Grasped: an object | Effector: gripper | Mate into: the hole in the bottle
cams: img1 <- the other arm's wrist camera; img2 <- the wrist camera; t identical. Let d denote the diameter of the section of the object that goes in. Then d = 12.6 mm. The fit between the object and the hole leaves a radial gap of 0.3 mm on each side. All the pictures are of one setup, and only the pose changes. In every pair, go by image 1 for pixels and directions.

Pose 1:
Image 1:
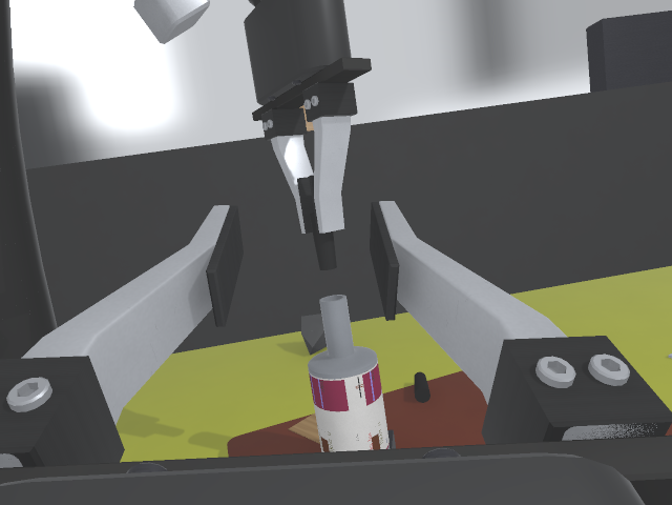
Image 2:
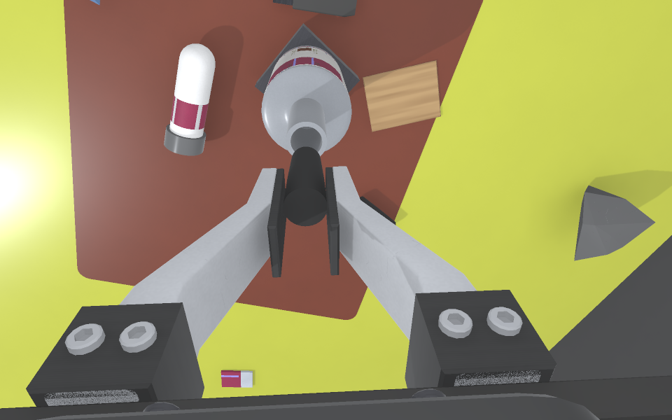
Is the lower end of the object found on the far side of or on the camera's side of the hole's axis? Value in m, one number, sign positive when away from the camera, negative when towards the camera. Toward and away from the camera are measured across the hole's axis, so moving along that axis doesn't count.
0.0000
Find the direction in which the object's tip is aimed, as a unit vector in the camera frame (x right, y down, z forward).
[0.15, 0.98, 0.13]

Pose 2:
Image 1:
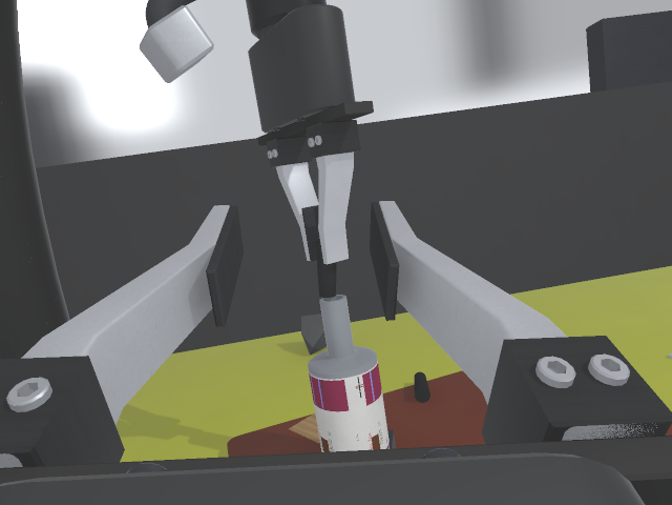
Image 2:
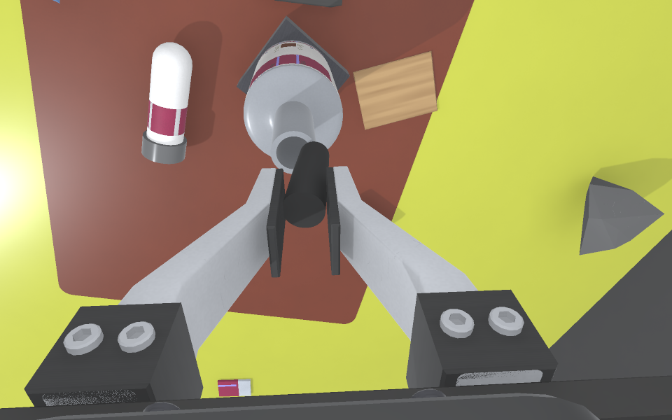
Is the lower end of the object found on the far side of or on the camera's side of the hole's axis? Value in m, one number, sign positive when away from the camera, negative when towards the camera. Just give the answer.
0.0070
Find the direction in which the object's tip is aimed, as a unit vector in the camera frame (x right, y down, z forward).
[0.02, 0.98, 0.22]

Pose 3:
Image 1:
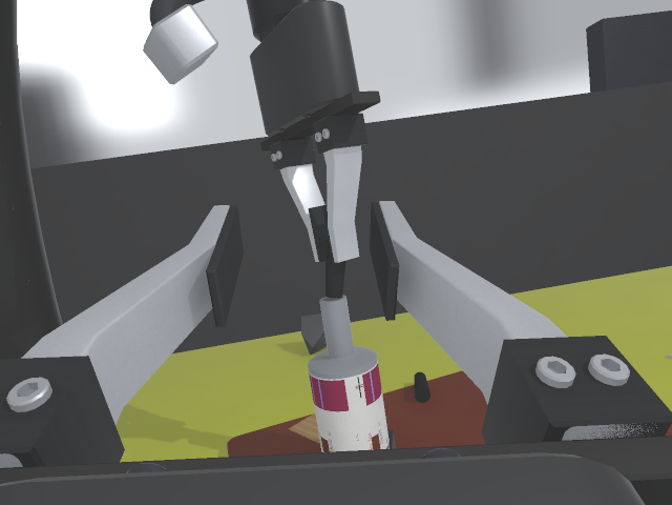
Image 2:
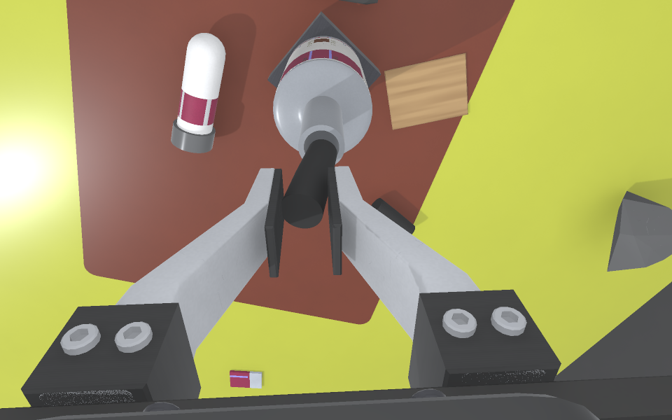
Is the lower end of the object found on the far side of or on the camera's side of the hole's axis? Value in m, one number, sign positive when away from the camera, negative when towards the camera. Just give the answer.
0.0011
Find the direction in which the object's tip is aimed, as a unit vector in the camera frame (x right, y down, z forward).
[-0.04, 0.98, 0.21]
